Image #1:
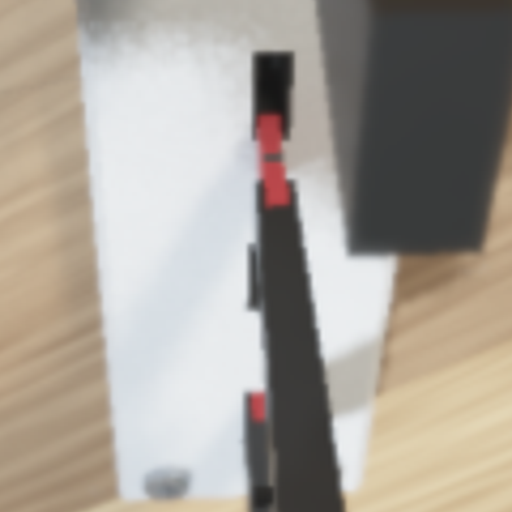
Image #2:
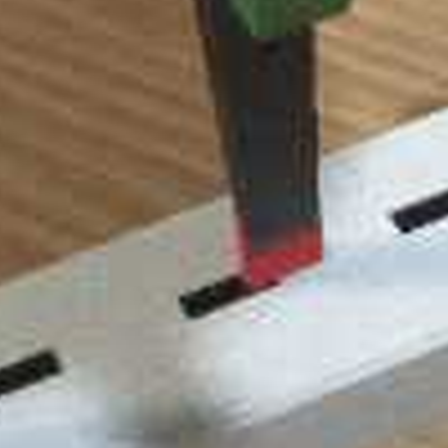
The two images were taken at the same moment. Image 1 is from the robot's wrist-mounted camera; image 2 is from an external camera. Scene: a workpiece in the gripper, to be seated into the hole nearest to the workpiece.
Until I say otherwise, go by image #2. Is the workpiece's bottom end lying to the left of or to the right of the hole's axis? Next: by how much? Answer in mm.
Right, 6 mm

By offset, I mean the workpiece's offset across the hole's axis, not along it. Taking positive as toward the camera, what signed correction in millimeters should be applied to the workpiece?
+2 mm

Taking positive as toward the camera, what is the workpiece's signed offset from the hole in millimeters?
-2 mm
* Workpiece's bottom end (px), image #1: (267, 149)
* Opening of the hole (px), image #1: (272, 97)
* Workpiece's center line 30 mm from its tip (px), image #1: (298, 440)
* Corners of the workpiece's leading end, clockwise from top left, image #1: (258, 115), (277, 114), (276, 180), (257, 181)
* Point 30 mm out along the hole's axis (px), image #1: (306, 391)
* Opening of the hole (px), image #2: (229, 291)
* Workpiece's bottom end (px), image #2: (283, 270)
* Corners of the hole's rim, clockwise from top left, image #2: (181, 299), (265, 265), (276, 282), (191, 316)
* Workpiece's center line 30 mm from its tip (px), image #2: (261, 65)
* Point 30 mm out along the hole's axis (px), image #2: (202, 86)
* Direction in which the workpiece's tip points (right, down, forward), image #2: [0.02, 0.64, 0.77]
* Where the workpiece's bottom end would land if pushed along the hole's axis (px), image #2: (283, 271)
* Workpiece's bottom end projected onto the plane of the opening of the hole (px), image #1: (267, 147)
